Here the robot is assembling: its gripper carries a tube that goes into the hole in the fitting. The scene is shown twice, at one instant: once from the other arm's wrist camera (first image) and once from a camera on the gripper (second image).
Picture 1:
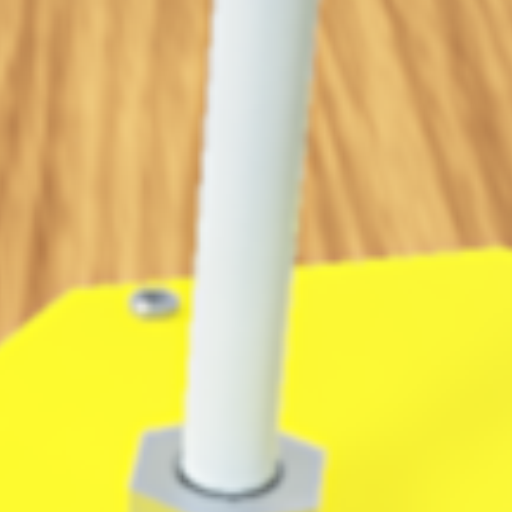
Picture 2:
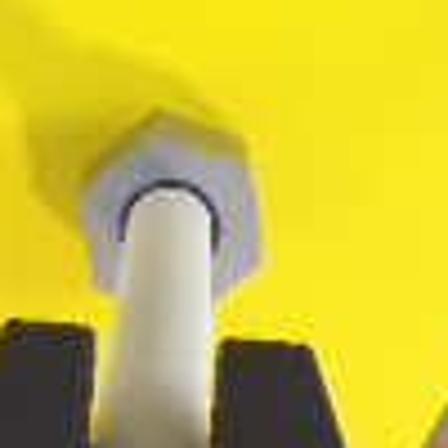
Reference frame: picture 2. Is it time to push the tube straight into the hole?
Yes. It's lined up and straight, so slide it straight in.
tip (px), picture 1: (229, 467)
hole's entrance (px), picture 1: (228, 468)
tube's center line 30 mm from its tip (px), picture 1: (256, 134)
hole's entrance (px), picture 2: (169, 228)
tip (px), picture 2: (169, 228)
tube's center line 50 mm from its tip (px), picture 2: (154, 390)
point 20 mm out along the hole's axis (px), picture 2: (164, 284)
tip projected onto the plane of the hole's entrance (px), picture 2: (169, 227)
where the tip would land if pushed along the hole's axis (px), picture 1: (229, 469)
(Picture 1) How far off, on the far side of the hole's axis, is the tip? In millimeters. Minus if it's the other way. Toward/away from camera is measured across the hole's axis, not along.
-0.1
